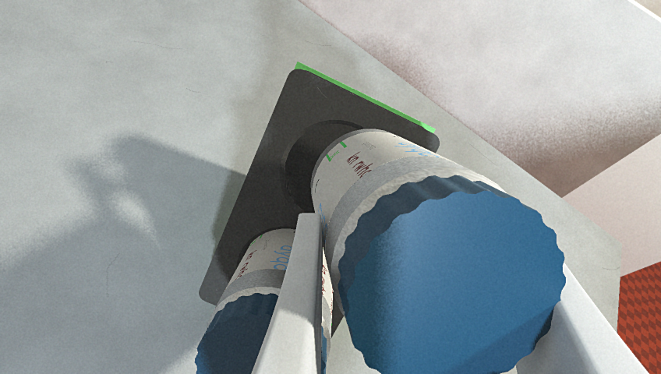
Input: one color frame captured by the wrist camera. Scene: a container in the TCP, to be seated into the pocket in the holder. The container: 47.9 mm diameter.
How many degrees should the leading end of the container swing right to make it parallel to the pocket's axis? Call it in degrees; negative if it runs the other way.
9

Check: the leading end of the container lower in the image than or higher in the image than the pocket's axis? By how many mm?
1.0 mm higher
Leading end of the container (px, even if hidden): x=366, y=184
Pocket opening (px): x=335, y=176
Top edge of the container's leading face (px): x=367, y=133
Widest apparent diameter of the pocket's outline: 103 px
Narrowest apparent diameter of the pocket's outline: 99 px
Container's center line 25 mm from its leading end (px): x=381, y=202
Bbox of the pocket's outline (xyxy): [283, 124, 386, 224]
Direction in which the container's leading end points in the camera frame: [-0.12, -0.27, 0.95]

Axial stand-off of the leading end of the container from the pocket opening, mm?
Hard to tell from nearly end-on: about 11 to 29 mm. A look from the side would settle it.
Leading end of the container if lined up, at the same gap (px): x=334, y=186
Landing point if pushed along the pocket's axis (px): x=364, y=174
